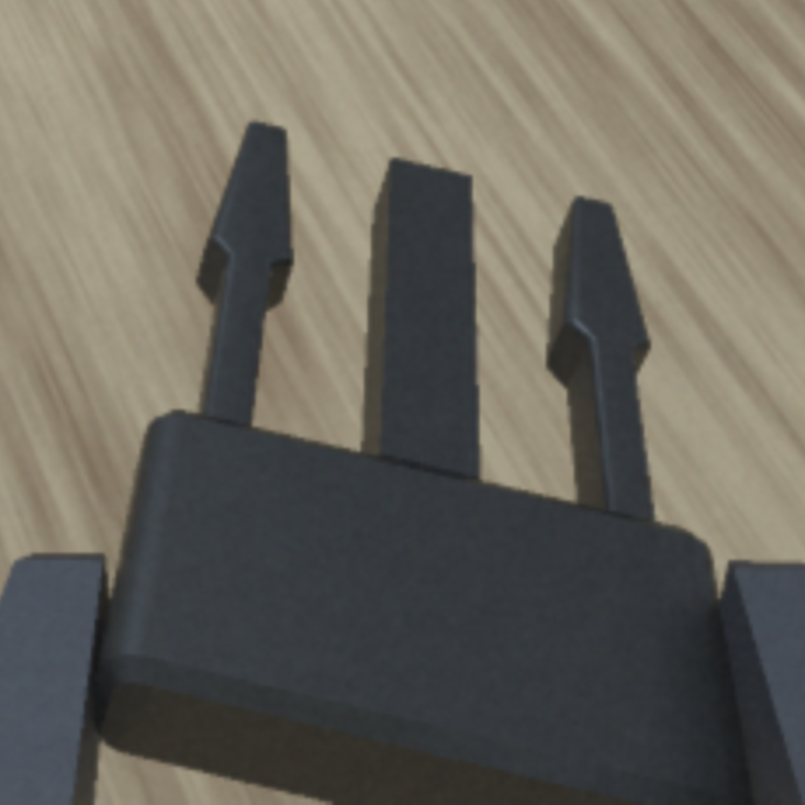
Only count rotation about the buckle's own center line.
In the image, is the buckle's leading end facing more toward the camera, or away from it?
away

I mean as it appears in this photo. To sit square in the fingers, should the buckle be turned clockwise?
no
